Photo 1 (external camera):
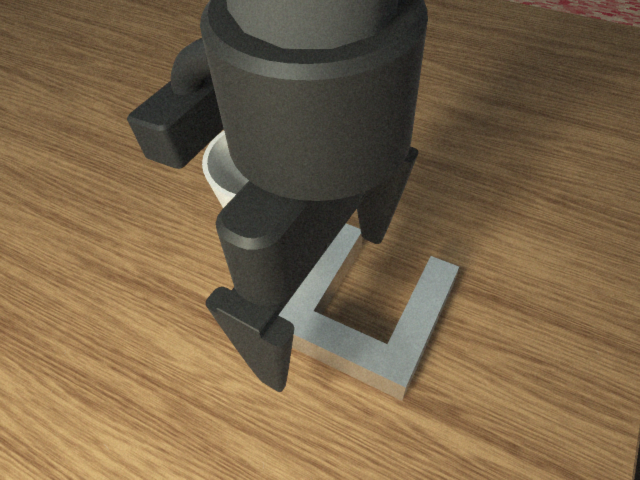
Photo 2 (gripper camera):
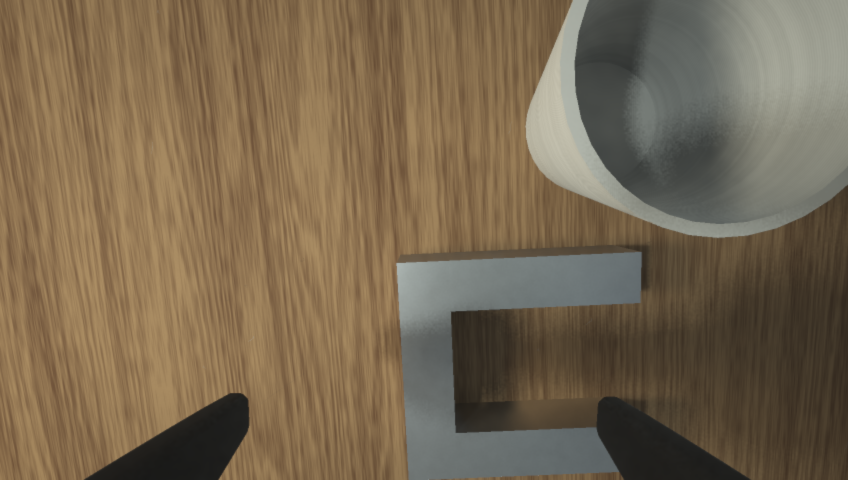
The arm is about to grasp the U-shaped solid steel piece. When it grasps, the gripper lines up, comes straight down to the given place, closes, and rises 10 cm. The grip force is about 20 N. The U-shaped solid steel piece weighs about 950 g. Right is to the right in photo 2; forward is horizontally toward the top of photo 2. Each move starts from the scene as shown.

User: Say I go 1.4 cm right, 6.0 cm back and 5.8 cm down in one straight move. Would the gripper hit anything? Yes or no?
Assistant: Yes

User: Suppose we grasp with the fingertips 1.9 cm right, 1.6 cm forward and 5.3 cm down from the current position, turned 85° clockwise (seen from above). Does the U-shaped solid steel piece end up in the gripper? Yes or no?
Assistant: No

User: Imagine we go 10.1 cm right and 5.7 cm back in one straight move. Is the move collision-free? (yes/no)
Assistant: yes

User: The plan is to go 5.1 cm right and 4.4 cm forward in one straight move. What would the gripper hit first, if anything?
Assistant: Nothing

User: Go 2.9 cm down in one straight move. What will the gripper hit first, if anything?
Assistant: Nothing
